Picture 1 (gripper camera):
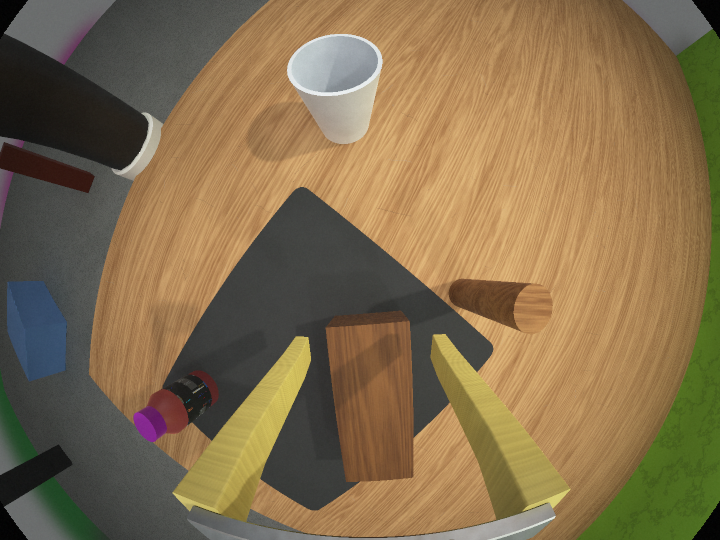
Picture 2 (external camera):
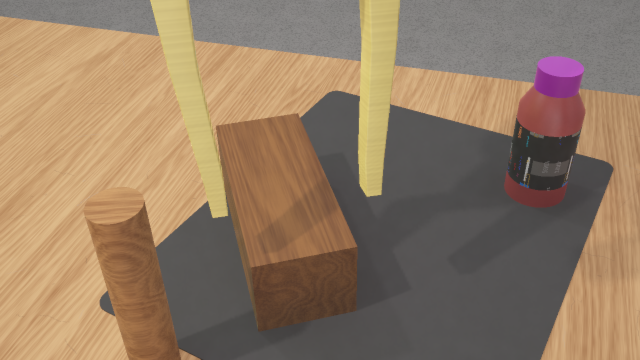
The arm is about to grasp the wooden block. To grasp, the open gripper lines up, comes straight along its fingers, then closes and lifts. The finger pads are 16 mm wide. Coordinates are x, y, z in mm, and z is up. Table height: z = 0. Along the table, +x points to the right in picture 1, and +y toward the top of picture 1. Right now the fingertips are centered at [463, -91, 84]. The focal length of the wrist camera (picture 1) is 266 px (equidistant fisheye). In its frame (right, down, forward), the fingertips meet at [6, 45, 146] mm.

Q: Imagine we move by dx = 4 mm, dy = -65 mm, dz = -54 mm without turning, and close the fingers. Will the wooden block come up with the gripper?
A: Yes.

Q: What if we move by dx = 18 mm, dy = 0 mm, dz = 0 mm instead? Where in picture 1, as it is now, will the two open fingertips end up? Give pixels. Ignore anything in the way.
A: [340, 350] and [460, 345]

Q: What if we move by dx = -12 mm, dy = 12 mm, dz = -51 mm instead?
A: [308, 315] and [401, 314]
